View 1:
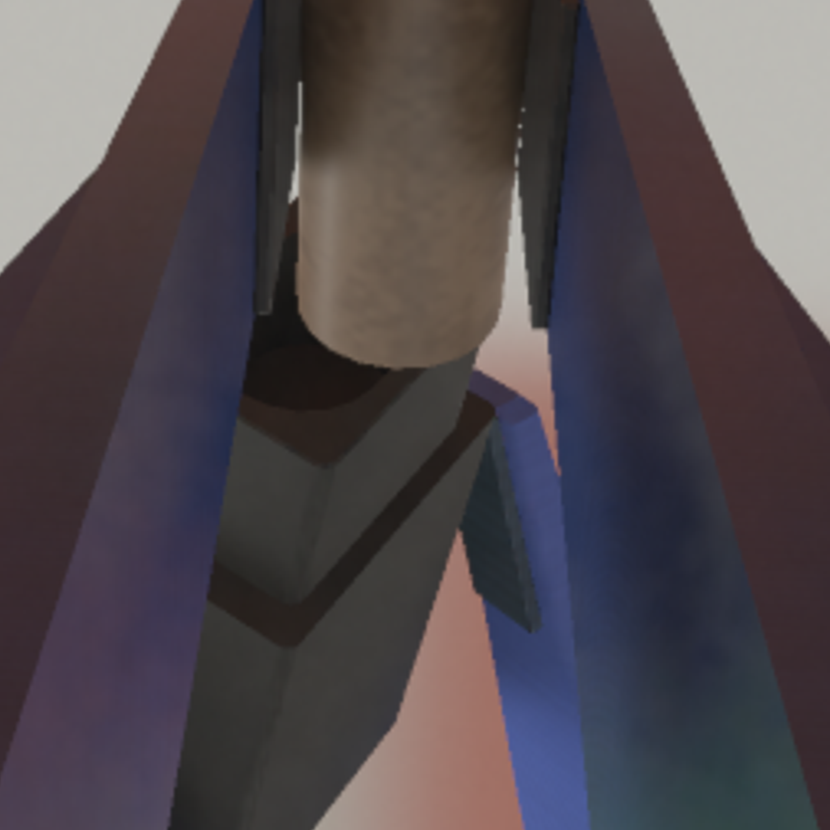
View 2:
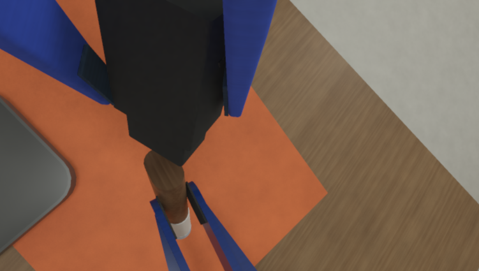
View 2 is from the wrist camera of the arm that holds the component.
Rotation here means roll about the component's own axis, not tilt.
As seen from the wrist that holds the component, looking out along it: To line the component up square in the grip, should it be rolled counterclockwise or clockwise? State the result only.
counterclockwise
